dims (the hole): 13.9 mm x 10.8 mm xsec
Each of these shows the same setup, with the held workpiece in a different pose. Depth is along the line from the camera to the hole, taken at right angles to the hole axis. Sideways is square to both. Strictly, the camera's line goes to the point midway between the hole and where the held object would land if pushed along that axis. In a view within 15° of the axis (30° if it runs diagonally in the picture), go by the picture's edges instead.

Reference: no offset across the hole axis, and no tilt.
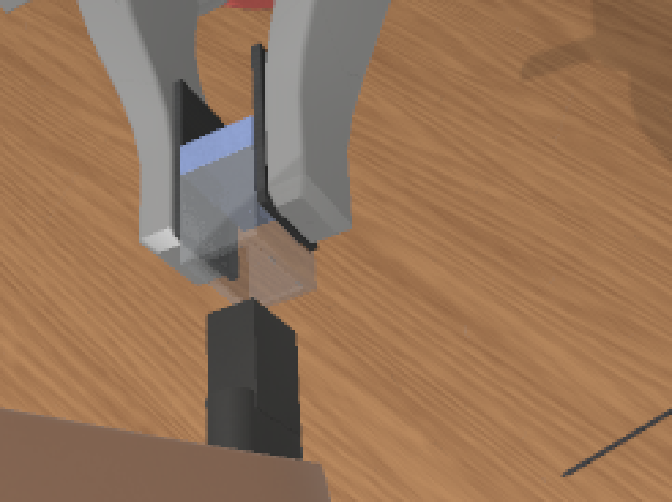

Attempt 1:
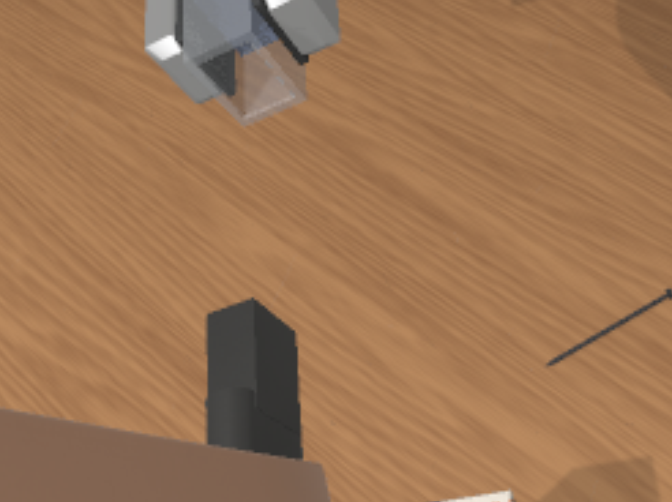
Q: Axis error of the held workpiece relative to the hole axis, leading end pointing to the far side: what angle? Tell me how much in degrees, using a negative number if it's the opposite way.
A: 0

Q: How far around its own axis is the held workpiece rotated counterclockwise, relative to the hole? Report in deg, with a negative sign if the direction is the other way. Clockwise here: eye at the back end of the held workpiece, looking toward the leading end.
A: 0

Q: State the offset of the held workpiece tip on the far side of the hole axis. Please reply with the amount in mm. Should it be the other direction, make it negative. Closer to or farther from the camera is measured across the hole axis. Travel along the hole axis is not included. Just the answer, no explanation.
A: 0

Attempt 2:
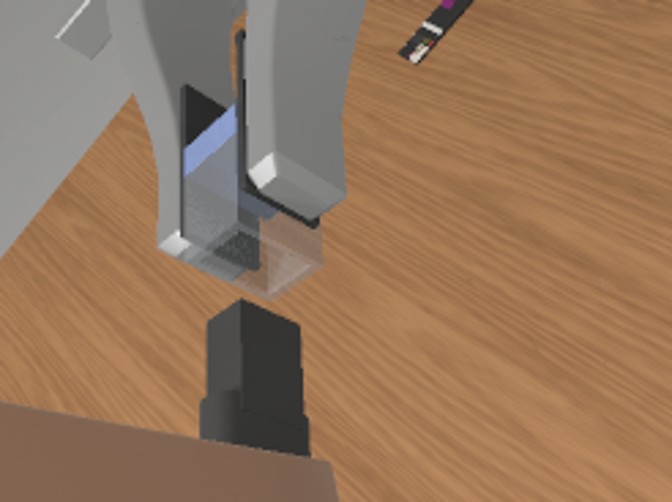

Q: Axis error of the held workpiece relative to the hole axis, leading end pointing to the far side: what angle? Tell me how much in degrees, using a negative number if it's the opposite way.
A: 0

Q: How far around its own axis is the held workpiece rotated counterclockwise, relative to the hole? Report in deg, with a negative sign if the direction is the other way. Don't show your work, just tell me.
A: 0

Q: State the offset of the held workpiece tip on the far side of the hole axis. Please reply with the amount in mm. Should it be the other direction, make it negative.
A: 0

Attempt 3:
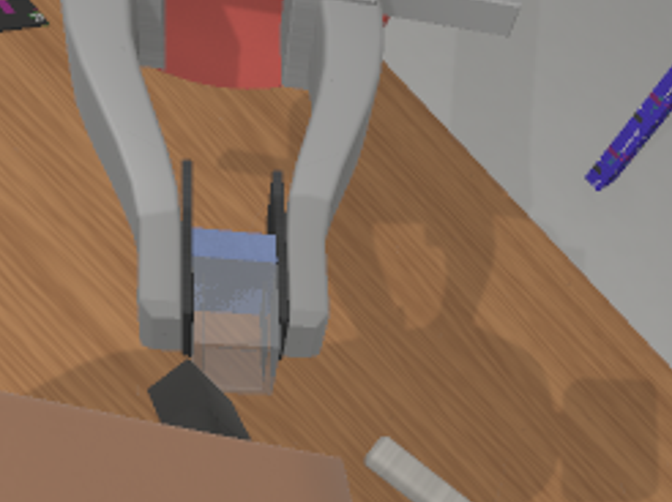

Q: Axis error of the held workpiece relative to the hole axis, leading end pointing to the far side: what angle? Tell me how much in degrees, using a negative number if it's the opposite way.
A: 30

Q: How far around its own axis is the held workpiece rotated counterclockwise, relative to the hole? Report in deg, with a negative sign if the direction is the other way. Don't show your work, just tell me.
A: 36

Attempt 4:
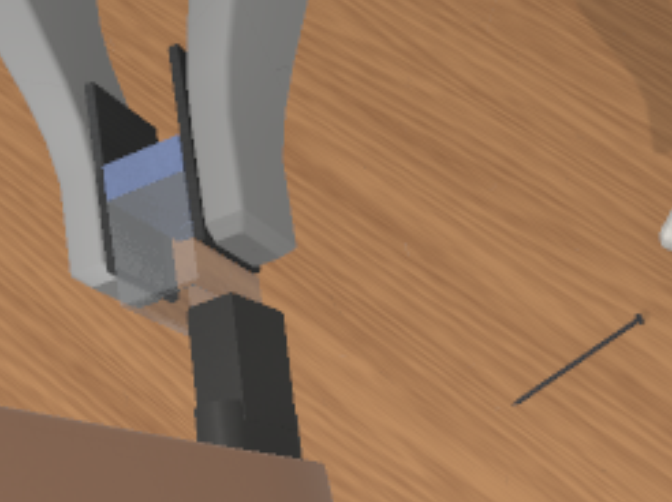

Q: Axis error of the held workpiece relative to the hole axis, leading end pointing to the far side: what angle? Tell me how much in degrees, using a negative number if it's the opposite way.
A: -3

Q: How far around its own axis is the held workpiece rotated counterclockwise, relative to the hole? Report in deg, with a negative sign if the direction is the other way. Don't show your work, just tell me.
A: 7

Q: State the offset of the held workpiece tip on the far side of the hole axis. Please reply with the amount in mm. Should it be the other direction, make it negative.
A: -5

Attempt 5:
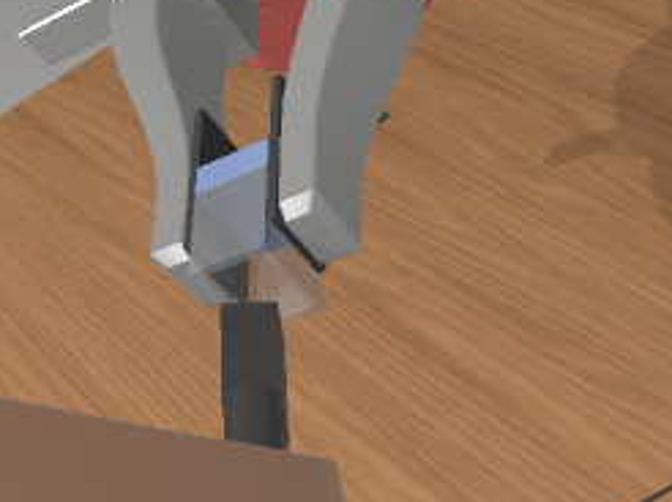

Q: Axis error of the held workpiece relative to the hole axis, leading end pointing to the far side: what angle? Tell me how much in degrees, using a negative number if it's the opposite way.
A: -6

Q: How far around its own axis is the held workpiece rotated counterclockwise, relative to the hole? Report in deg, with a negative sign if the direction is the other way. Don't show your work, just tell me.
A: -29

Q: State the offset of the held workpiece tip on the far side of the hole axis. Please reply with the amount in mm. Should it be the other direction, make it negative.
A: 0

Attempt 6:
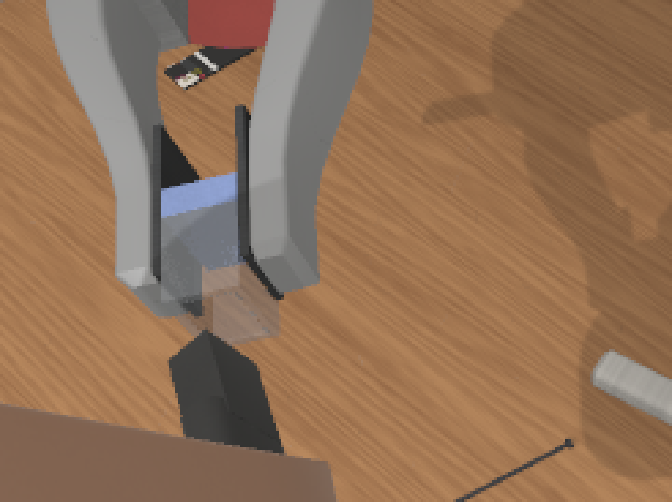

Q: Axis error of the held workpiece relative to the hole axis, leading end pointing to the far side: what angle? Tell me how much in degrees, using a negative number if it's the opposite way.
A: 18

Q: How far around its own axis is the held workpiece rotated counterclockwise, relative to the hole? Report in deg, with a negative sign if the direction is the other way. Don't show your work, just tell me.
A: 16

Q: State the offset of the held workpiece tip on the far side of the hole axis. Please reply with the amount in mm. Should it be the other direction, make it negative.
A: -4

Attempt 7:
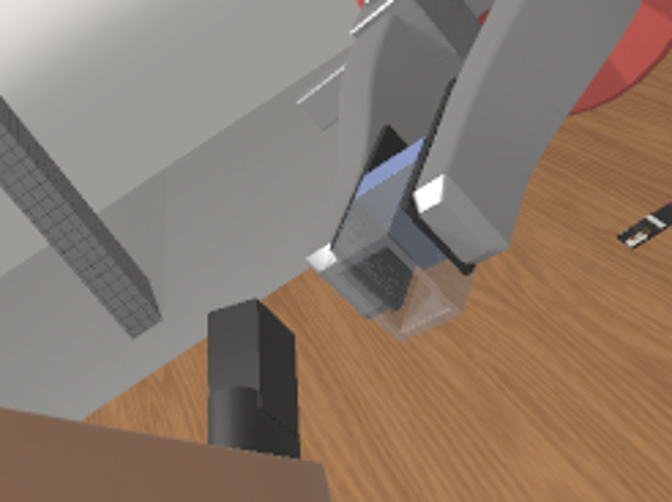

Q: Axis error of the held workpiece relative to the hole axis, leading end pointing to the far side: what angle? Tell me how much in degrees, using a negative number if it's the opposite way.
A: -4

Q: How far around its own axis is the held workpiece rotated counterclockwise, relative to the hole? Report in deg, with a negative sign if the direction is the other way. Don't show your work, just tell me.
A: -22

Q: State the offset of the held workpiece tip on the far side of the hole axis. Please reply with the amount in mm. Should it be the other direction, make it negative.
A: 17
